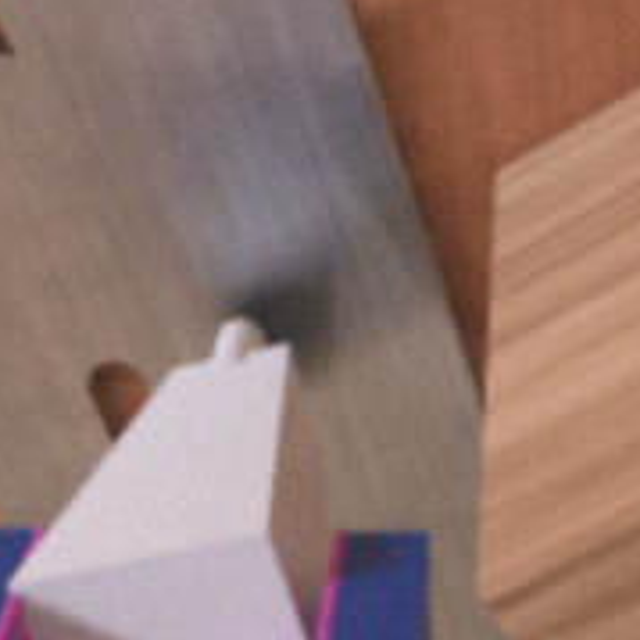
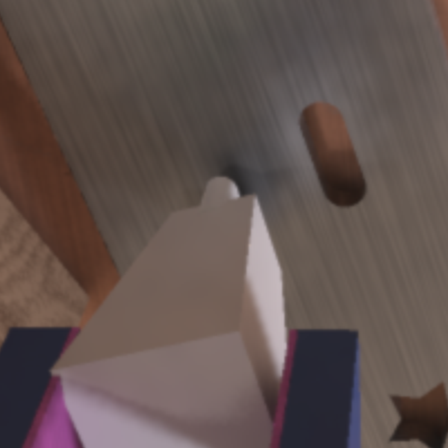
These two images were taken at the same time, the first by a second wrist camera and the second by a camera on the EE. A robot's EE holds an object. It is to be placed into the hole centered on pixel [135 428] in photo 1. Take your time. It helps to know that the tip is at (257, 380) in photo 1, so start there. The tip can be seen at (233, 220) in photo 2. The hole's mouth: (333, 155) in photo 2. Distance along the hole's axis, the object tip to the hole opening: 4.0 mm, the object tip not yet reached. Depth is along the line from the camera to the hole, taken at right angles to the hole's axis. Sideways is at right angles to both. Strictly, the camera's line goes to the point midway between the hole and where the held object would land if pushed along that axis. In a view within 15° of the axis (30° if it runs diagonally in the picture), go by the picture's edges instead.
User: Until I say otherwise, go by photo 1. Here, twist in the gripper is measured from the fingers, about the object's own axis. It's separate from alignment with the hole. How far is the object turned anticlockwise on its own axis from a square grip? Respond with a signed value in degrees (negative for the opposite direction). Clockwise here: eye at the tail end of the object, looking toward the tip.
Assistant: 14

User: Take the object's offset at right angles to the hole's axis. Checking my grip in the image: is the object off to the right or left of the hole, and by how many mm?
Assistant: Right, 9.2 mm

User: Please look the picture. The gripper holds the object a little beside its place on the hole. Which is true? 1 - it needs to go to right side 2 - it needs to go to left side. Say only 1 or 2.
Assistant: 2

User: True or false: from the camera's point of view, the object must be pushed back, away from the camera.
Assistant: True

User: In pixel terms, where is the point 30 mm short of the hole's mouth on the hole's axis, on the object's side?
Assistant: (76, 594)

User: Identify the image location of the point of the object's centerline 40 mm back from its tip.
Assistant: (196, 613)

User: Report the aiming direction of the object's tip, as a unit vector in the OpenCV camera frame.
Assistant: [-0.01, -0.56, 0.83]

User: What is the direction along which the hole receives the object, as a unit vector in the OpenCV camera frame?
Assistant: [-0.01, -0.56, 0.83]

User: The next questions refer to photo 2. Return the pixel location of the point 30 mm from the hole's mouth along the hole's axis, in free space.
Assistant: (316, 268)

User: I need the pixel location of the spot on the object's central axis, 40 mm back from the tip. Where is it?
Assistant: (188, 391)

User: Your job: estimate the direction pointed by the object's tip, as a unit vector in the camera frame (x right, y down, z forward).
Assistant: [-0.01, -0.56, 0.83]

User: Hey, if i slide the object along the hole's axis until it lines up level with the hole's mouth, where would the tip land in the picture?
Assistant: (236, 206)

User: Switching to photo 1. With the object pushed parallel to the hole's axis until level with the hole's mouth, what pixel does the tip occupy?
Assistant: (262, 361)

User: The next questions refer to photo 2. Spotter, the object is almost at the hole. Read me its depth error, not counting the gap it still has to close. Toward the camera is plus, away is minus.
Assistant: -9.7 mm

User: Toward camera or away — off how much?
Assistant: 9.7 mm away from the camera.
